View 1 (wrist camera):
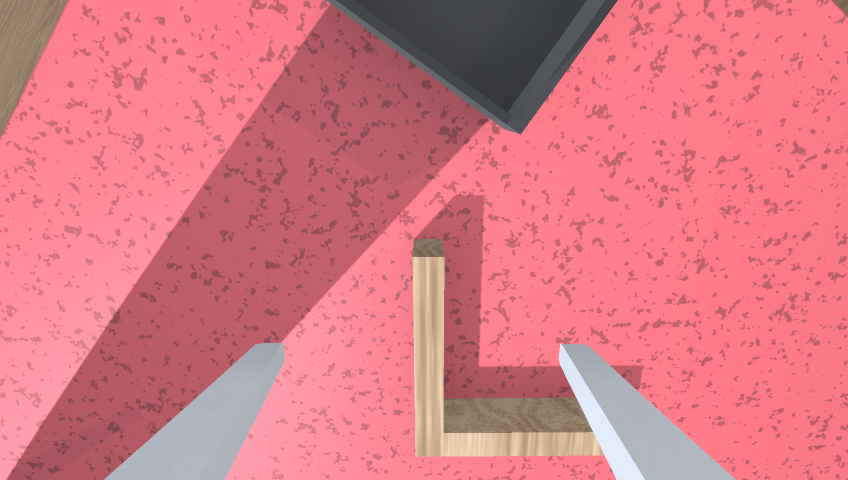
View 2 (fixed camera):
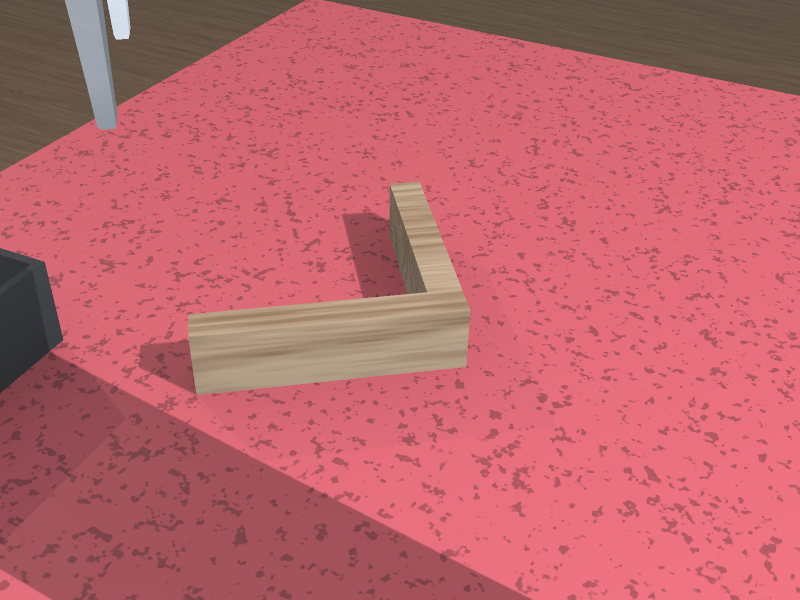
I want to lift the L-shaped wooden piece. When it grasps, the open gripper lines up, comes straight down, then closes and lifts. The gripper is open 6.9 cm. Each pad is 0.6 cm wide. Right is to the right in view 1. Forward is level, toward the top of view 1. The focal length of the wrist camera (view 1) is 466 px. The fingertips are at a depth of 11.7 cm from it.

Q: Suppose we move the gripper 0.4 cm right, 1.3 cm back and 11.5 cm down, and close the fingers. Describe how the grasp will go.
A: It's held firmly, and lifts cleanly.
